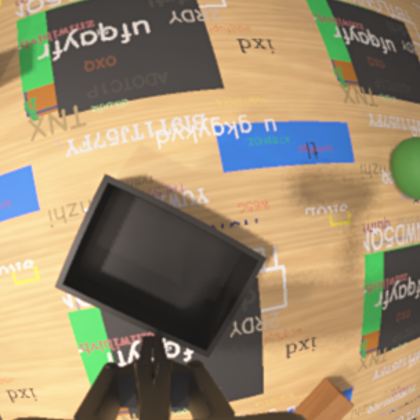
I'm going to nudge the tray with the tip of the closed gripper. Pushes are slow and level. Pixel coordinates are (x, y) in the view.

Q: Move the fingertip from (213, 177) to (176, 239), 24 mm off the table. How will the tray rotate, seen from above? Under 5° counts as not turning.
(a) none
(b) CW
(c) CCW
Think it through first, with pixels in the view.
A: In the view, it goes mostly down.
The center of mass is at (159, 264).
The push's line passes through the center of mass.
Pushing down, through the center of mass, slides it with almost no turn.
Answer: a
